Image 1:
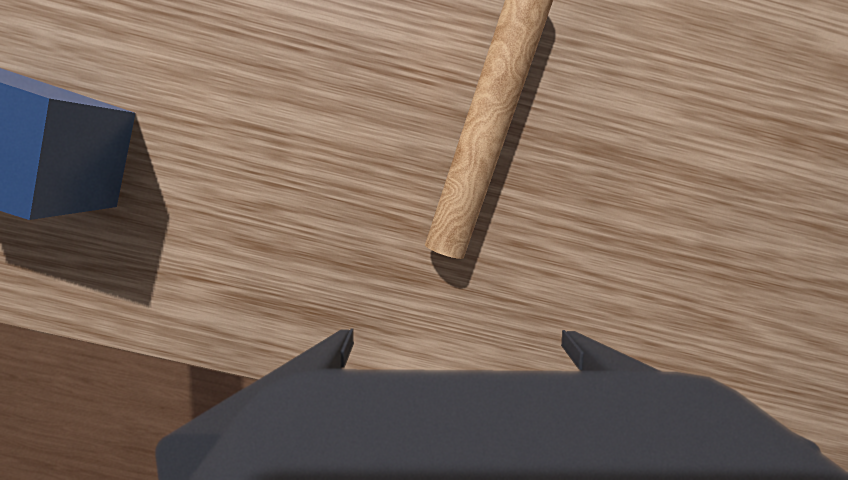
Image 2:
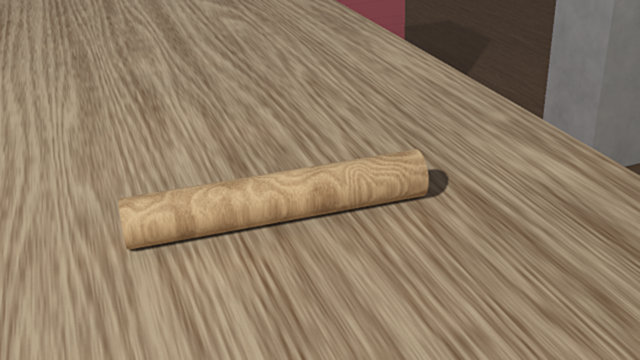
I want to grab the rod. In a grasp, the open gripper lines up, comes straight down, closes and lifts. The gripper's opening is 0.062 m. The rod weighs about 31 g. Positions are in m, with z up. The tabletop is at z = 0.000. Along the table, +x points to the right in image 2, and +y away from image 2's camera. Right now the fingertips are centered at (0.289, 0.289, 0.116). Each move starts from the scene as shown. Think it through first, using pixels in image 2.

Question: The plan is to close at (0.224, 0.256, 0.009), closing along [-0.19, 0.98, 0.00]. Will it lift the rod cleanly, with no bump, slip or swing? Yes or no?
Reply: Open fingertips: (275, 182) and (297, 253)
Their height above the table: 0.009 m
Way in: clear.
The fingers overlap it by 0.013 m from their tips.
Width at the pads: 0.021 m
Once gripped, the pads press on it head-on.
Weight: about 31 g
Center of mass: (278, 197), 0.001 m horizontally from the middle of where it's gripped
The pads can hold that.
Answer: Yes

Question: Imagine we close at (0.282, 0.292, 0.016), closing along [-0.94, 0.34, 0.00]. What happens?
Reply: Open fingertips: (347, 151) and (475, 166)
Their height above the table: 0.016 m
Way in: clear.
The fingers overlap it by 0.006 m from their tips.
They meet a corner or a slope.
That's too steep for friction to hold.
Answer: It slips out as the fingers close.
